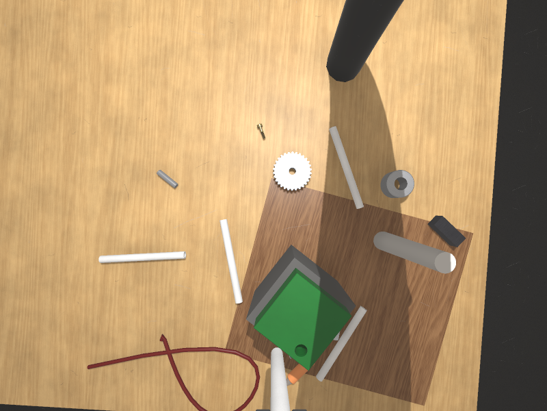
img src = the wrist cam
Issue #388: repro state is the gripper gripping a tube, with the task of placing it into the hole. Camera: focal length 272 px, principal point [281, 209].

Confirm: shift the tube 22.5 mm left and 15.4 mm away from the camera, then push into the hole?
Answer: Not yet. That move goes the wrong way. Swing the tube's back end 3 deg left and 13 deg away from the camera, pivoting on its tip. Shift the tube 22.5 mm right and 15.4 mm away from the camera. Then push it straight in.
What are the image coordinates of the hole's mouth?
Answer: [301, 350]
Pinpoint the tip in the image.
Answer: [276, 353]
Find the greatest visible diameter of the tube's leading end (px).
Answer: 13 px
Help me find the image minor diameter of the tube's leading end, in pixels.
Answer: 12 px
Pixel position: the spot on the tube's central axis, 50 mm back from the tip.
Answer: [278, 375]
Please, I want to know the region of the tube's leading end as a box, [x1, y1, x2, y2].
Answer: [270, 347, 282, 360]
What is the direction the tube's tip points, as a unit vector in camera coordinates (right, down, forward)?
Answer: [-0.03, 0.22, 0.98]
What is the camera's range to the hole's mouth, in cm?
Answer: 30.3 cm
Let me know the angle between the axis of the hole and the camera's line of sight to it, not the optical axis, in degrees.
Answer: 29 deg
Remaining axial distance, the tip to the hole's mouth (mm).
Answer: 31.5 mm
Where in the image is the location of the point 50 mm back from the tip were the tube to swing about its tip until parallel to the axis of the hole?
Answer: [275, 393]
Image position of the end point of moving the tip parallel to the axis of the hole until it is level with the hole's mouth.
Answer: [277, 336]
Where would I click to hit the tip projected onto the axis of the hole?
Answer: [303, 369]
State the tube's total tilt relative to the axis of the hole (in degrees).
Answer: 14 deg
